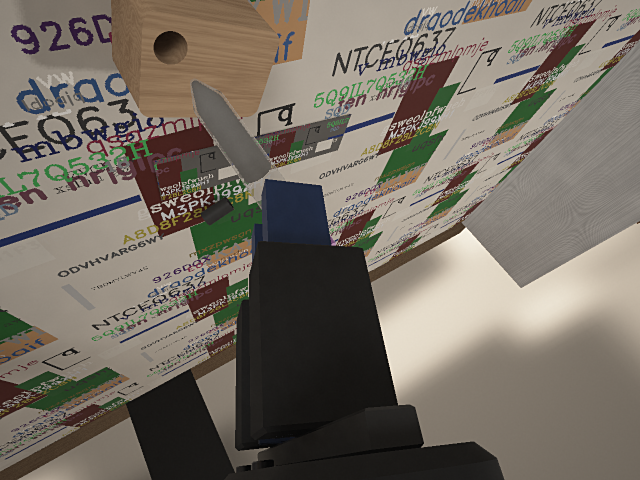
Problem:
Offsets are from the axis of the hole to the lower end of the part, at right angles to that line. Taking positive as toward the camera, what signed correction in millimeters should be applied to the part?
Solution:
+2 mm
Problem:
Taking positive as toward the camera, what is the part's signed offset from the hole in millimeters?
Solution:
-2 mm
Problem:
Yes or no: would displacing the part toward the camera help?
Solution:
Yes
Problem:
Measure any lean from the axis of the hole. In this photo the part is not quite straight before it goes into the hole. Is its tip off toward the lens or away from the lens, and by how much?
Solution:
Toward the lens, 9.9°
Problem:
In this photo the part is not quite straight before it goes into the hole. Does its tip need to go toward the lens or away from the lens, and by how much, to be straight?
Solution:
Away from the lens, 9.9°
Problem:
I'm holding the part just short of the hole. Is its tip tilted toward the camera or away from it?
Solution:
Toward the camera.
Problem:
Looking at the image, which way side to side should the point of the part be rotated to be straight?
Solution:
Right
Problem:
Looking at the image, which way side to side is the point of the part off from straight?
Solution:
Left
